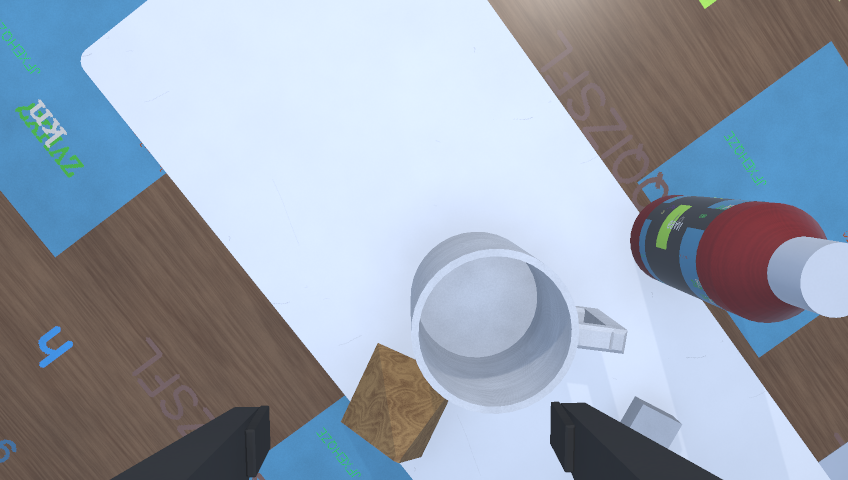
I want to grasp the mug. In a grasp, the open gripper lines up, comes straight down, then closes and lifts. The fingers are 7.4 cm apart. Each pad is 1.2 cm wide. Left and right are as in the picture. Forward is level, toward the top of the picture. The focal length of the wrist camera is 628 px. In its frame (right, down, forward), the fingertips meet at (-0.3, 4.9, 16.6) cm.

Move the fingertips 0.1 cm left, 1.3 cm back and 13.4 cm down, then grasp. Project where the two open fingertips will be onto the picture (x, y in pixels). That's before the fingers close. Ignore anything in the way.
(330, 340) and (485, 339)

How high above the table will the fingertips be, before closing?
7.4 cm

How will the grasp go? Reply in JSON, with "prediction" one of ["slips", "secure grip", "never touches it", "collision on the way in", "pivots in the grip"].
{"prediction": "secure grip"}
